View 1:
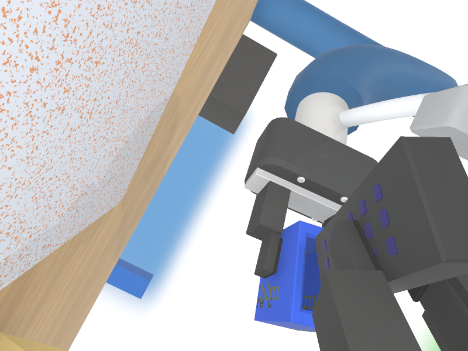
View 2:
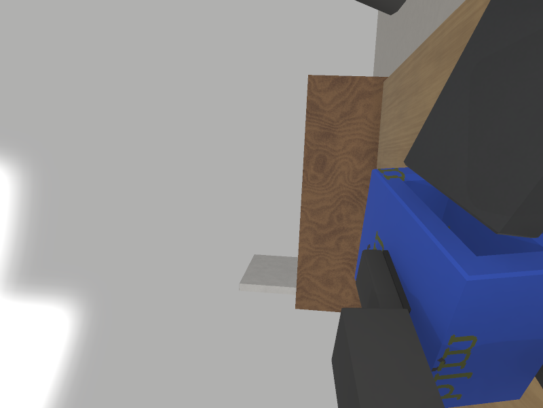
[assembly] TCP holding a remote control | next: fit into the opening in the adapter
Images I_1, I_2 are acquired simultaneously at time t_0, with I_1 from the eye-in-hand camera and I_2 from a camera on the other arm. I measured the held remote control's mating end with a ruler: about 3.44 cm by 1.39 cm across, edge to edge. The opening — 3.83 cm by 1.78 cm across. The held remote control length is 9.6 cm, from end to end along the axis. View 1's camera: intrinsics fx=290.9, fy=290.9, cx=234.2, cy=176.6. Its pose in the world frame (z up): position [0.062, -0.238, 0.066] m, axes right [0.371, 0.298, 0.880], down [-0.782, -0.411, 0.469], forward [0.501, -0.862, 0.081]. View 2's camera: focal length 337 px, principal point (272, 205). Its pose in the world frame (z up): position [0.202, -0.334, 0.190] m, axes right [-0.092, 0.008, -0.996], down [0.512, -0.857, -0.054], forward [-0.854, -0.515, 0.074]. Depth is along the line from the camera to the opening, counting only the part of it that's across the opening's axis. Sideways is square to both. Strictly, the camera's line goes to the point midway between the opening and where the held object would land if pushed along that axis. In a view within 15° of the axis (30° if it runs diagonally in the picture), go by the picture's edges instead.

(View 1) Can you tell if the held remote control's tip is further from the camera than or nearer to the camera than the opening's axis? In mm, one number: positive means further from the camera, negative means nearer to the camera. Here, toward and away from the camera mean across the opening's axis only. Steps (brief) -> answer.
View 1: leading end at (331, 270), opening at (320, 274)
View 2: leading end at (461, 197), opening at (465, 205)
Let g be the gap along the axis, d the offset away from view 1's camera, and s the offset downward in view 1
s ≈ -0.7 mm
In view 1 it looks 6.3 mm out along the axis: 0.56 g + 0.83 d = 6.3
In view 2 it looks 1.7 mm out along the axis: 0.89 g - 0.4 d + 0.2 s = 1.7
Solving: g = 4.2 mm, d = 4.8 mm
Answer: 4.8
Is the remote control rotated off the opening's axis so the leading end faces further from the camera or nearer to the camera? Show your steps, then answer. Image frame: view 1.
Leading end at (331, 270)
50 mm back along its center line: (370, 243)
If it were straight, that would be at (408, 253)
The difference has a component of 27.2 px nearer to the camera
At about 1.95 px/mm, that's 27.2 / 1.95 = 13.9 mm
Its rear end leans asin(13.9 / 50) = 16° that way, so its leading end points further from the camera
Answer: Further
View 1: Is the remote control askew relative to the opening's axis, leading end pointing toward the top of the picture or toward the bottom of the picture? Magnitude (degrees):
Down, 7°
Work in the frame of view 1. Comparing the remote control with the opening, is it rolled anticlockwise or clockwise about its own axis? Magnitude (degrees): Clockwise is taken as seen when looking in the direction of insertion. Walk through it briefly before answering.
Across its leading end, its midline runs from (327, 240) to (336, 303)
Matched to the opening, that would run from (332, 240) to (330, 303)
So it's rolled about 11° anticlockwise
Answer: Anticlockwise, 11°
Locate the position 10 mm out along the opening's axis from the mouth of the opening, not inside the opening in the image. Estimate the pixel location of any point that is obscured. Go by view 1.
(331, 271)
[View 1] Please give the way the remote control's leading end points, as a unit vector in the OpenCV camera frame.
[-0.01, 0.48, 0.88]
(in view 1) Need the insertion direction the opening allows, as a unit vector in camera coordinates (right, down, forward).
[-0.31, 0.41, 0.86]
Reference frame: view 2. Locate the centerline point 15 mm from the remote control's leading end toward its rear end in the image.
(495, 144)
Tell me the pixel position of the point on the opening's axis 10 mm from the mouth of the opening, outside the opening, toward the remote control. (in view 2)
(476, 172)
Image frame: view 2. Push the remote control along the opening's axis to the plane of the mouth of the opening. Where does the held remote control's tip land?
(456, 211)
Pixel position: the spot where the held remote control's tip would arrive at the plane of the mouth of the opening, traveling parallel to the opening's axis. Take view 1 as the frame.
(327, 271)
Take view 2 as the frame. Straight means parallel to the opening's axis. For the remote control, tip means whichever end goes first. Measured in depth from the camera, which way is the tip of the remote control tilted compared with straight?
Toward the camera
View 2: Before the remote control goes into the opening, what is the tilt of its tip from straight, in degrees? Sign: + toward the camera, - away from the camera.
+11°
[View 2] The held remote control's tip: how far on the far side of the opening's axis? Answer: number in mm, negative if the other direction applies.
-4.6
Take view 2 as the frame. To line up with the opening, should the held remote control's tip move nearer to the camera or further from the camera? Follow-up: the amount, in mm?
Further, 4.6 mm
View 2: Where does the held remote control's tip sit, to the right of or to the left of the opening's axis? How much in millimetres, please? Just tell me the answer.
Left, 1.6 mm
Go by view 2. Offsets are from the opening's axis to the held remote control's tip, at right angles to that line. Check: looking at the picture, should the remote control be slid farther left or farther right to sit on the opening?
Farther right
